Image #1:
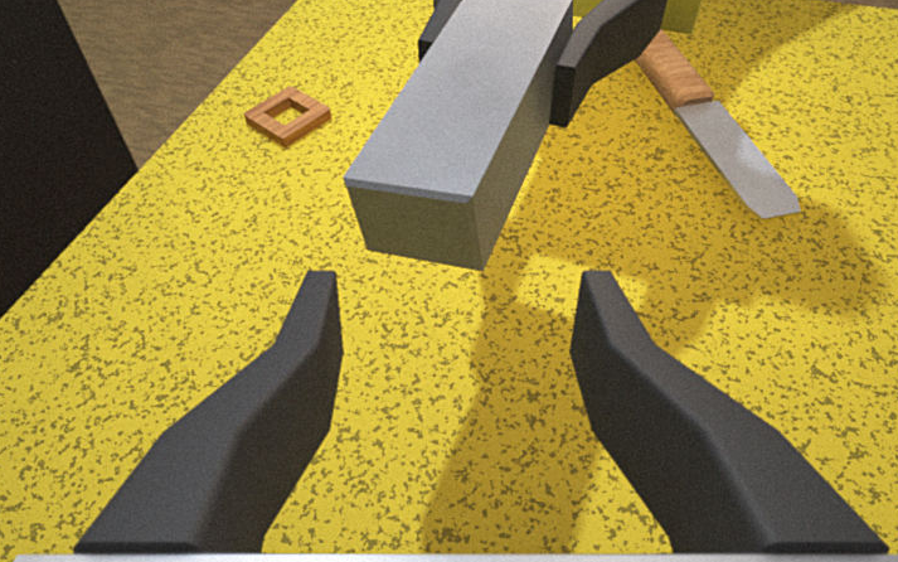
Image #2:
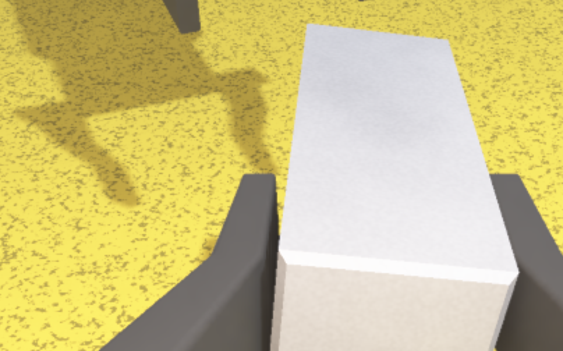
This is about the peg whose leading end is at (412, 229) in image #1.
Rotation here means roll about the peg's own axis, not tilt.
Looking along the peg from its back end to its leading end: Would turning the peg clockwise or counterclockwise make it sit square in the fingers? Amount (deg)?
7° counterclockwise

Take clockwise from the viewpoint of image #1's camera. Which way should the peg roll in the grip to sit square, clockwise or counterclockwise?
clockwise

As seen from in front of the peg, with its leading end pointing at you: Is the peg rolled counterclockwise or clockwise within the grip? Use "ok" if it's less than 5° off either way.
counterclockwise
